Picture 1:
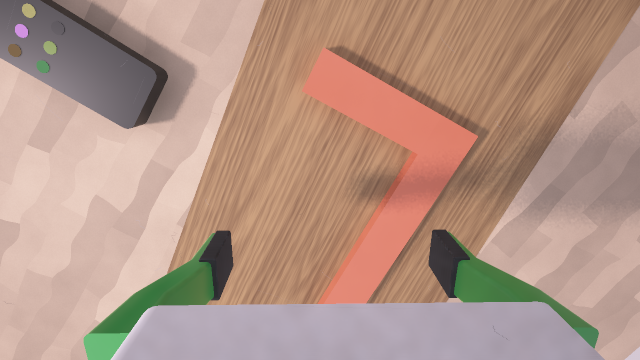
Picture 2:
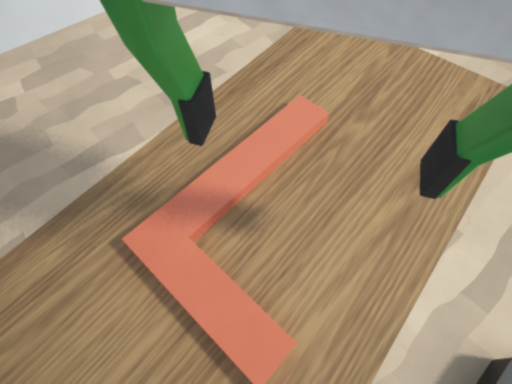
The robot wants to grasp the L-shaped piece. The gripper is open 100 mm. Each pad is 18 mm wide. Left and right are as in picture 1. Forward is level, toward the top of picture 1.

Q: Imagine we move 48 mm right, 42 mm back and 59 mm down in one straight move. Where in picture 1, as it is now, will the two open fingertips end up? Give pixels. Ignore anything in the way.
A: [323, 259] and [462, 258]

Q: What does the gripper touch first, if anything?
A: Nothing

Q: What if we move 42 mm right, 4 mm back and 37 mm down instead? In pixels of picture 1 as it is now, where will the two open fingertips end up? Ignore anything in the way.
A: [315, 223] and [477, 222]

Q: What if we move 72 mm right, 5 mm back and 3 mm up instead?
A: [375, 258] and [570, 257]

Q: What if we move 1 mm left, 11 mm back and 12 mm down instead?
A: [237, 254] and [418, 253]

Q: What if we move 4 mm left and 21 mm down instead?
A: [232, 230] and [409, 229]

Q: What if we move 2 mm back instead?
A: [232, 251] and [429, 250]

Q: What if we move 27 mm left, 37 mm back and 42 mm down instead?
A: [209, 267] and [362, 266]

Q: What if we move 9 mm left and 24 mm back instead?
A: [218, 289] and [408, 287]
